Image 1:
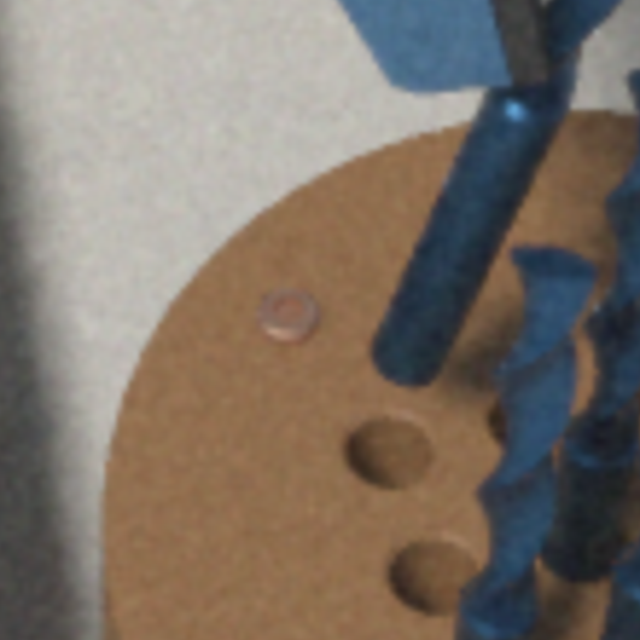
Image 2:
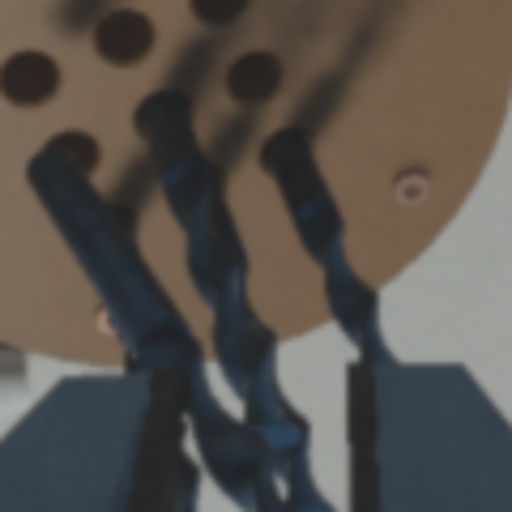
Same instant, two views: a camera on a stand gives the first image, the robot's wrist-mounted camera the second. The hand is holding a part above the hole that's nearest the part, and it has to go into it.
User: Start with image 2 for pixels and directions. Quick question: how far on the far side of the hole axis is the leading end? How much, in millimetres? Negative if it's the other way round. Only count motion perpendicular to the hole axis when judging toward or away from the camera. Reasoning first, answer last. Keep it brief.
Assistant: Image 2: leading end at [49, 166], hole at [30, 78]
Image 1: leading end at [404, 361], hole at [390, 448]
Let g be the gap along the axis, d the offset away from image 2's camera, and s the offset to the right in image 2
s ≈ 0.0 mm
In image 2 it looks 8.4 mm out along the axis: 0.49 g + 0.87 d = 8.4
In image 1 it looks 5.9 mm out along the axis: 0.55 g - 0.83 d + 0.12 s = 5.9
Solving: g = 13.7 mm, d = 2.0 mm
Answer: 2.0
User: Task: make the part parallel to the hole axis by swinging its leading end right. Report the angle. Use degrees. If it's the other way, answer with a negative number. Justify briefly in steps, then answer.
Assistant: Leading end at [49, 166]
30 mm back along its center line: [167, 349]
If it were straight, that would be at [94, 370]
The difference has a component of 76.7 px right
At about 12.95 px/mm, that's 76.7 / 12.95 = 5.9 mm
Its rear end leans asin(5.9 / 30) = 11° that way, so its leading end points left
Answer: 11
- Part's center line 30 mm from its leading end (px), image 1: [534, 84]
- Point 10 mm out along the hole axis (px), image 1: [398, 367]
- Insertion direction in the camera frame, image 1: [0.05, 0.62, 0.78]
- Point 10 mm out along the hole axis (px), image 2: [41, 130]
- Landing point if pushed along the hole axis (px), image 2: [33, 94]
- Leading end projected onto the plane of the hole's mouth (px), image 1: [392, 472]
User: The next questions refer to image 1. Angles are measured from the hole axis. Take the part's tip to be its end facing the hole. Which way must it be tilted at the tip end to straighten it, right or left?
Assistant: right
